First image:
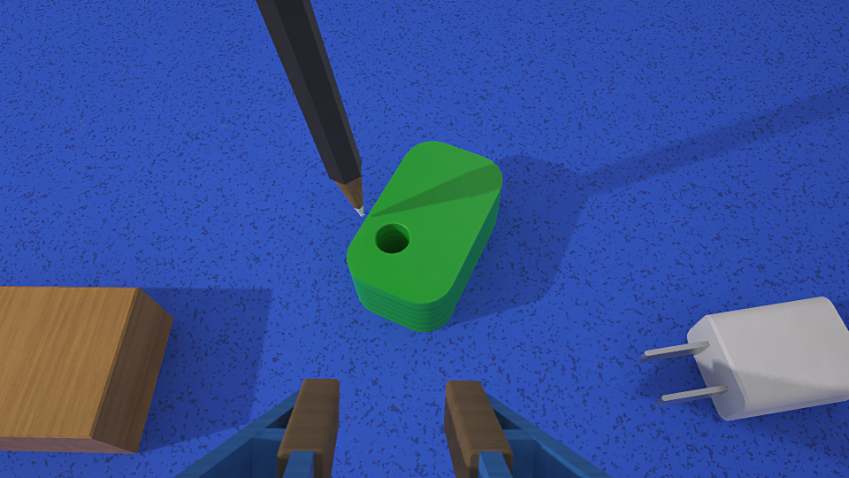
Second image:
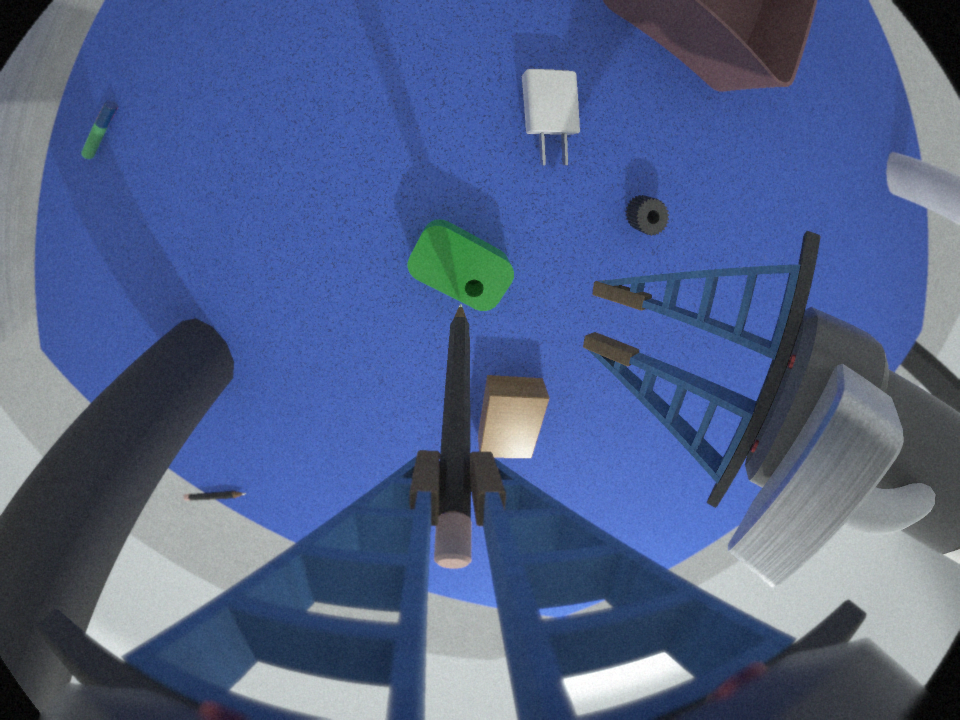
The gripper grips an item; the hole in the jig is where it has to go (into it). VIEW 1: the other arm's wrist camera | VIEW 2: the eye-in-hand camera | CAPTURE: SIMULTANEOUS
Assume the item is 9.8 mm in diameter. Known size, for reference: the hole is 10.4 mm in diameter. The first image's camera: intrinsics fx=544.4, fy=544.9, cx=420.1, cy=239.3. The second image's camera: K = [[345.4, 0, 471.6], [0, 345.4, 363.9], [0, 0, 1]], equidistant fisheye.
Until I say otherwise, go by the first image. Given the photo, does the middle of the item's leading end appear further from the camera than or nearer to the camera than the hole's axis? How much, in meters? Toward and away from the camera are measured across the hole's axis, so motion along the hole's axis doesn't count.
0.0086 m further
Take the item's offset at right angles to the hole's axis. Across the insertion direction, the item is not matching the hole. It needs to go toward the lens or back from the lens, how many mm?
Toward the lens, 8.6 mm.
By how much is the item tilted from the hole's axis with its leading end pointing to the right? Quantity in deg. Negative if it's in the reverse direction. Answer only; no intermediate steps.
+4.0
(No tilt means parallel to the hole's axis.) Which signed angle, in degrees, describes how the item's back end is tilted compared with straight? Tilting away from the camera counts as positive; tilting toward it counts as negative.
+2.1°
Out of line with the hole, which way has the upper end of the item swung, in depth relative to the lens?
Away from the lens
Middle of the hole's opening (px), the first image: [392, 237]
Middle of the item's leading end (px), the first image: [362, 215]
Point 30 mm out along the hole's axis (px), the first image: [383, 177]
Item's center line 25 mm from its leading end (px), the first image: [342, 162]
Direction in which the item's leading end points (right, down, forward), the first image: [0.11, 0.52, 0.85]
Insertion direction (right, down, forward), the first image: [0.04, 0.50, 0.87]
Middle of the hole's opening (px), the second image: [474, 288]
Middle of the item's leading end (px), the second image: [460, 304]
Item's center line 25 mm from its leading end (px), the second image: [459, 327]
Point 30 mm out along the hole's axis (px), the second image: [476, 310]
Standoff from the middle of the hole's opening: 0.0021 m
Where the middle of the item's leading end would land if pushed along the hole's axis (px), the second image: [460, 303]
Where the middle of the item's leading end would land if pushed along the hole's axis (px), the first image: [363, 218]
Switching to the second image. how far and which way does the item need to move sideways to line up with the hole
8.0 mm right
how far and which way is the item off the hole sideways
8.0 mm left
